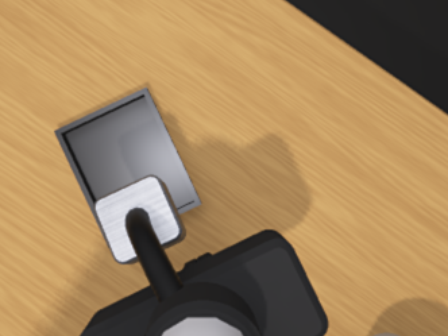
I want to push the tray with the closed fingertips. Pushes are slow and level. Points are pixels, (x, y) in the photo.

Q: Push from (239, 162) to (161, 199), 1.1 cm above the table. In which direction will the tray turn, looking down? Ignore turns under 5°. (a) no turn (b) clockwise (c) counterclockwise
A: b
